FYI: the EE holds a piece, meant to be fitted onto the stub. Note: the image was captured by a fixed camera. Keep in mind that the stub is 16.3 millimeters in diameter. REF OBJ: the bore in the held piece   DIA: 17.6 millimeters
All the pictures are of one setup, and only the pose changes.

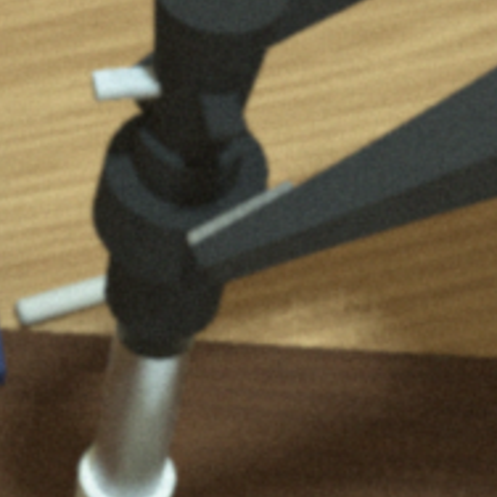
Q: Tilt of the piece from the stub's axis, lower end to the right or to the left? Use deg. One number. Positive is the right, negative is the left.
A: 0
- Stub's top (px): (155, 327)
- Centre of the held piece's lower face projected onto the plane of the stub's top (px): (155, 327)

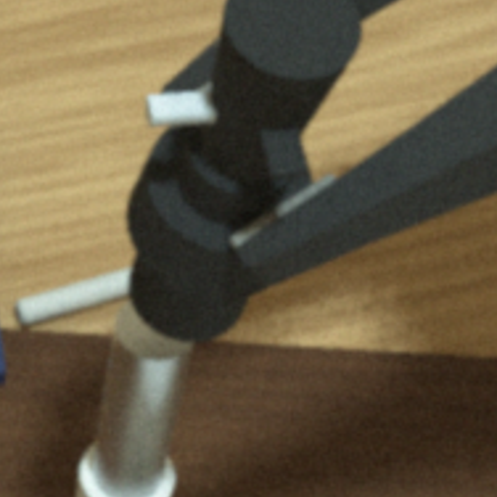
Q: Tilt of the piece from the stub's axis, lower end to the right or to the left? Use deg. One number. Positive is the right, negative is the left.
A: -5
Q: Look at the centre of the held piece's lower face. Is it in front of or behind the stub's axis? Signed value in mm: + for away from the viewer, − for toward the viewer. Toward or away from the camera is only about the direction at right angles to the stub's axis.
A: -2.4
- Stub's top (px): (155, 327)
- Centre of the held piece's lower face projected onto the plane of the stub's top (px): (176, 341)
